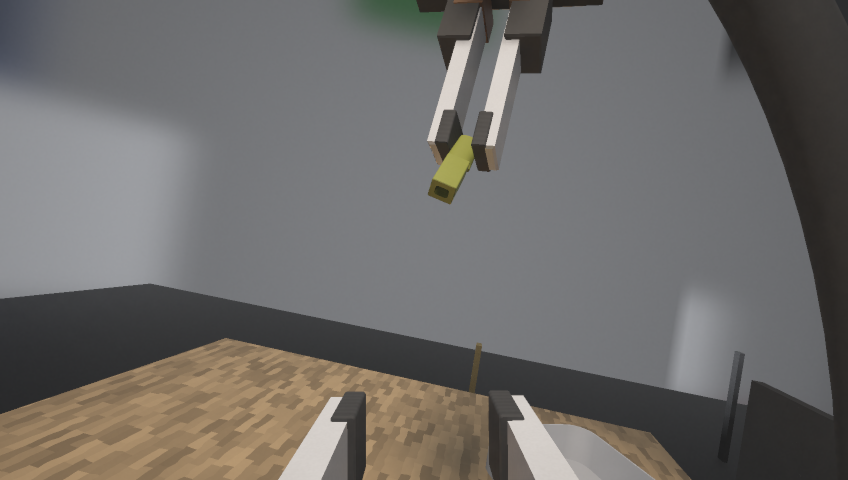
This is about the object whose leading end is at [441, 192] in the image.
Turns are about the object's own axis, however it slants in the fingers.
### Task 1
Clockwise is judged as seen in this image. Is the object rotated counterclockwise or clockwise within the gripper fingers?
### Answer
clockwise

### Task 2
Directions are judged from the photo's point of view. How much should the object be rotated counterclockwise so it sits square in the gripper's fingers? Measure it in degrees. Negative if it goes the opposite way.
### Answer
20.0

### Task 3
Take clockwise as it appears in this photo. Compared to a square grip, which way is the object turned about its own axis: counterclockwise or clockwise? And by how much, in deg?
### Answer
clockwise, 20.0°
